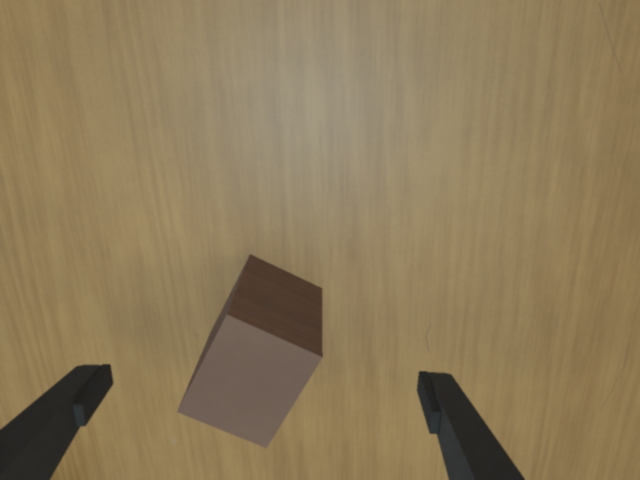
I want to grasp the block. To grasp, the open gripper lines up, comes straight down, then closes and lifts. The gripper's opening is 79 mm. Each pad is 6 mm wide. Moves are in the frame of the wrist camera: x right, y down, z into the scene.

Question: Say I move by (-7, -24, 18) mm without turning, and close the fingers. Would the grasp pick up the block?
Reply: No
